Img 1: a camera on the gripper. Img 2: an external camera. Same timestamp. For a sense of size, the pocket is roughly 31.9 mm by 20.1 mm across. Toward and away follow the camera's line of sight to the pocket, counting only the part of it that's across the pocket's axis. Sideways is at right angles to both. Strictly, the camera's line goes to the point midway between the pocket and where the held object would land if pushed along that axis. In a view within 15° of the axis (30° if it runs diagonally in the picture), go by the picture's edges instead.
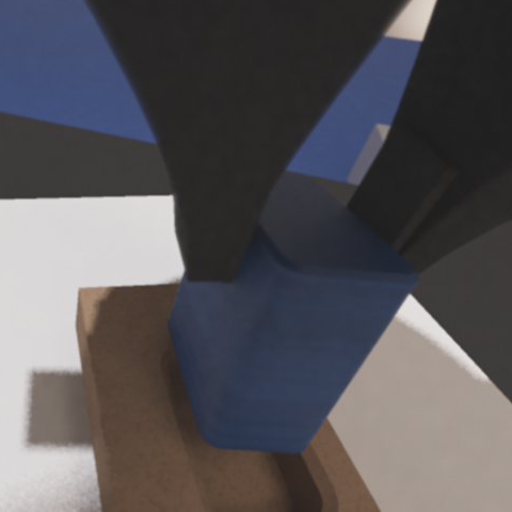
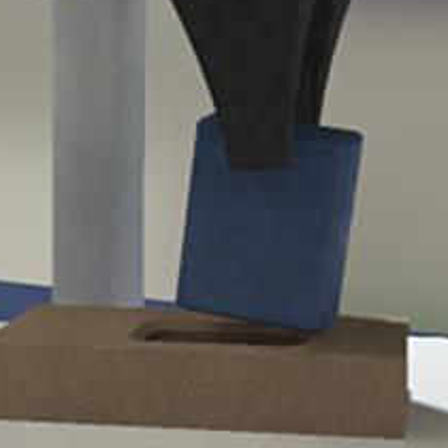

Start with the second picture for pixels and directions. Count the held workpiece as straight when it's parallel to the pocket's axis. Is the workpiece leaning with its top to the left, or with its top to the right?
Top to the right

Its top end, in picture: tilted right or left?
right

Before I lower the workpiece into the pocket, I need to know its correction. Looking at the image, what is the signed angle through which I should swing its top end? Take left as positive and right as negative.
6.6°

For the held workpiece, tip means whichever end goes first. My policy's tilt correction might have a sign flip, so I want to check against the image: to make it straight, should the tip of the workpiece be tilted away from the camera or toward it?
The tip should be tilted toward the camera.

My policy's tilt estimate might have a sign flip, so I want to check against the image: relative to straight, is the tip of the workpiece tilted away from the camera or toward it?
The tip is tilted away from the camera.

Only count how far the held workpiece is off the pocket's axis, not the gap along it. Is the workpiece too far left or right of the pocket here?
right

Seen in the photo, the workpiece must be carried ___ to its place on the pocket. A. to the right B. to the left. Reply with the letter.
B

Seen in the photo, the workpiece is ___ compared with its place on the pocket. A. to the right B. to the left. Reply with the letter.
A
